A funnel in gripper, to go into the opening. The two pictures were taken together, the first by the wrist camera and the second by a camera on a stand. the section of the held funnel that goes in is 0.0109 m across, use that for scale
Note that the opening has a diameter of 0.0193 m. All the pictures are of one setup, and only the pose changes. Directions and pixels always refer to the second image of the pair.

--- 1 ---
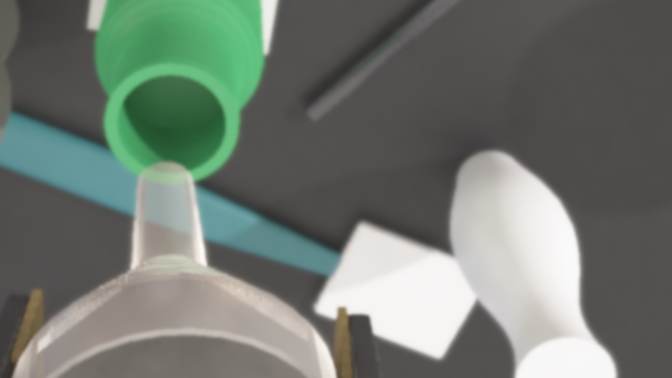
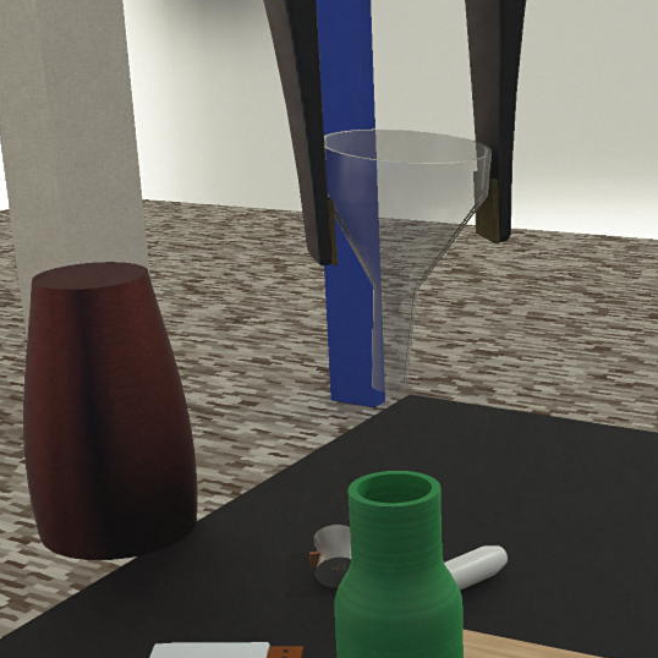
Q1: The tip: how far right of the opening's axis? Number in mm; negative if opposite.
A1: 0
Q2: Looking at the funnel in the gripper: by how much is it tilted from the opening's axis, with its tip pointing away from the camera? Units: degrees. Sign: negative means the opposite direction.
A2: 3
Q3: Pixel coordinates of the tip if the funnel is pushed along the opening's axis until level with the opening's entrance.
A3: [392, 484]
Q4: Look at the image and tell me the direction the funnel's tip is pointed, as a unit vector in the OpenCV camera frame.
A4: [-0.05, 0.92, 0.39]
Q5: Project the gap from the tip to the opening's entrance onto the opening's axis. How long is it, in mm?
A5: 27 mm

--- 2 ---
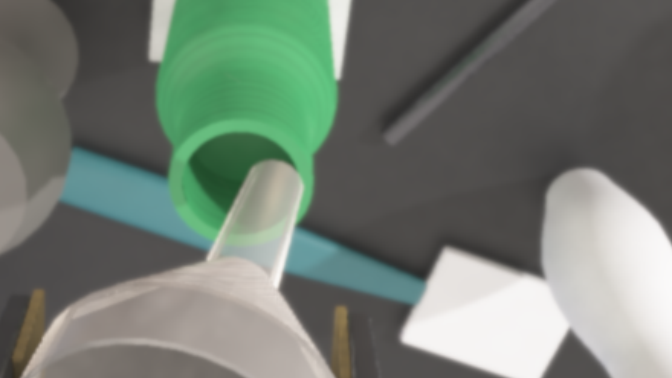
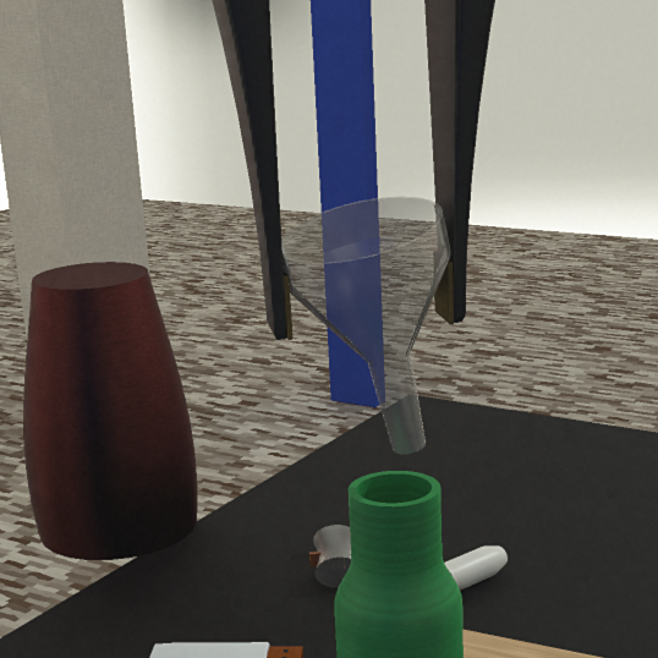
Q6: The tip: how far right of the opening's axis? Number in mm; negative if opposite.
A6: 4
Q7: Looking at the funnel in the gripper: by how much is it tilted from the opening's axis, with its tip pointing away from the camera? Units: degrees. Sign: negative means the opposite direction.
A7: 8
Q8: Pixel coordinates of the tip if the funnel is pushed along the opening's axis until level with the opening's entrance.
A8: [410, 477]
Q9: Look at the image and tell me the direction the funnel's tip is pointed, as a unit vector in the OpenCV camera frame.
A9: [0.21, 0.86, 0.47]
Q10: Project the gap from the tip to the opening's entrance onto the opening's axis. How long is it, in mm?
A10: 9 mm

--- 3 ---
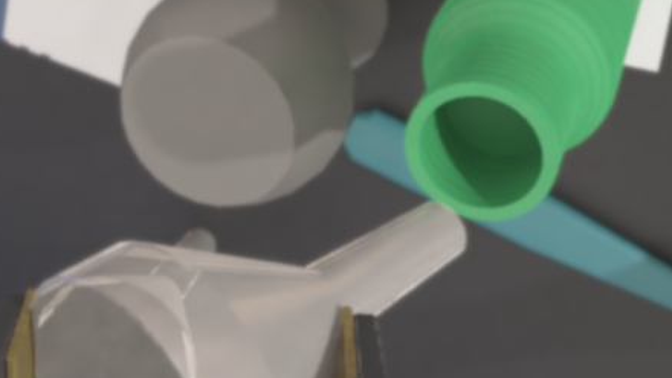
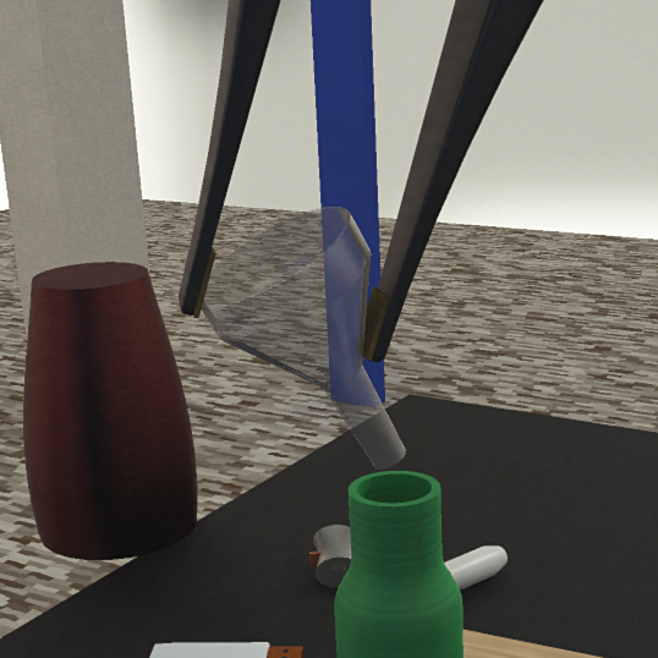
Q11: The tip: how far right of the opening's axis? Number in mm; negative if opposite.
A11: -1
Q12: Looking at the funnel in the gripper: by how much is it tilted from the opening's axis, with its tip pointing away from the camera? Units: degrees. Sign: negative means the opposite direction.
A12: 9
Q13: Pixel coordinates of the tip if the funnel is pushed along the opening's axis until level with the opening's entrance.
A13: [391, 500]
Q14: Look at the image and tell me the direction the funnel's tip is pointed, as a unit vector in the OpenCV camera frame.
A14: [0.46, 0.77, 0.44]
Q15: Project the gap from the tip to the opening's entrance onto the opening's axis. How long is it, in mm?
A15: 11 mm

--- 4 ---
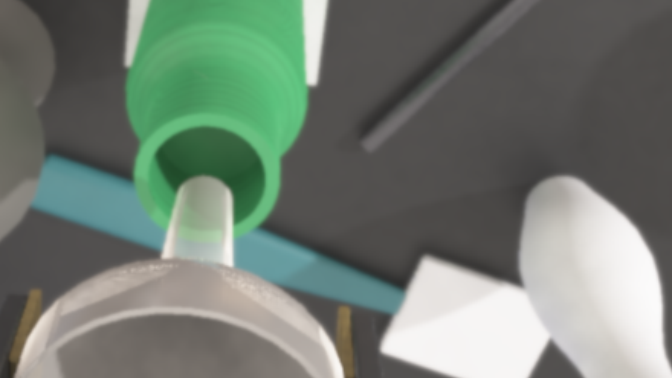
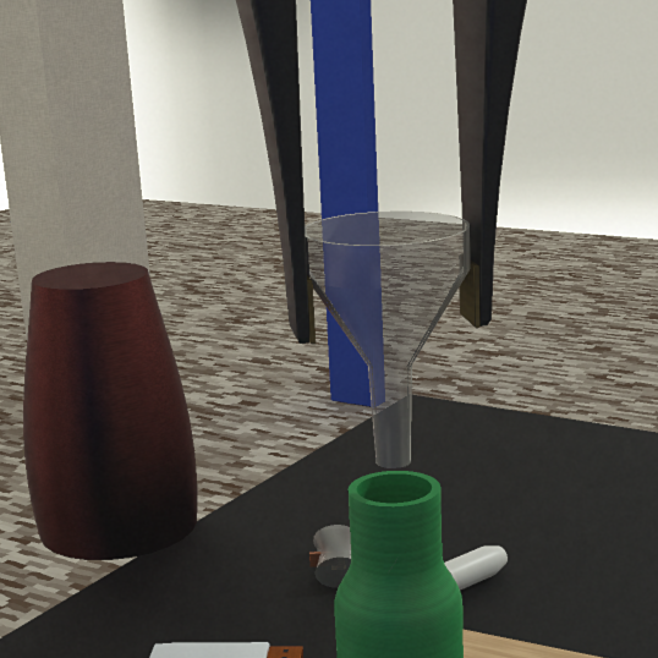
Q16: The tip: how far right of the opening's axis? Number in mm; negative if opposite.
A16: 0
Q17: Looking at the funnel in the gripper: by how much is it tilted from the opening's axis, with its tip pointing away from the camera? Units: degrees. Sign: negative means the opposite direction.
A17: 0
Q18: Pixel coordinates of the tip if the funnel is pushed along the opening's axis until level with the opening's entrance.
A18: [394, 488]
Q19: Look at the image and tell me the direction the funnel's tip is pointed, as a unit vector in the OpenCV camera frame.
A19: [0.04, 0.94, 0.35]
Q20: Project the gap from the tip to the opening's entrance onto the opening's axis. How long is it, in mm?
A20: 7 mm

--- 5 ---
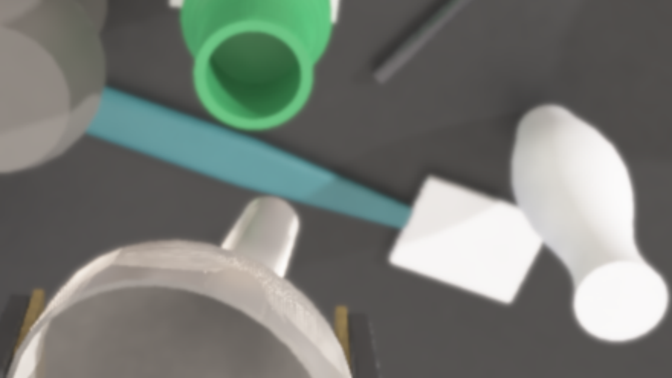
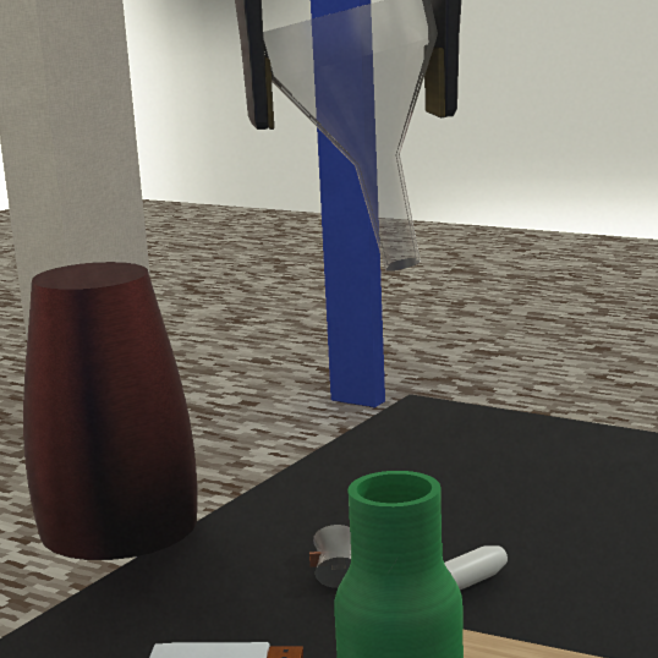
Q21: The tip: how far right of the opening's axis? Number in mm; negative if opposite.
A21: 4
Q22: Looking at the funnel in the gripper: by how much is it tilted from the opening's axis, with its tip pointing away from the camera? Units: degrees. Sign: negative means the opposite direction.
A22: -2
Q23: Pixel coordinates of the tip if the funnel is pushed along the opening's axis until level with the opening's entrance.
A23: [409, 486]
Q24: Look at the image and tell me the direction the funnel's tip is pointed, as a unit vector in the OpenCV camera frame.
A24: [0.24, 0.92, 0.30]
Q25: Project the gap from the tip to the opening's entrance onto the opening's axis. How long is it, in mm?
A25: 58 mm
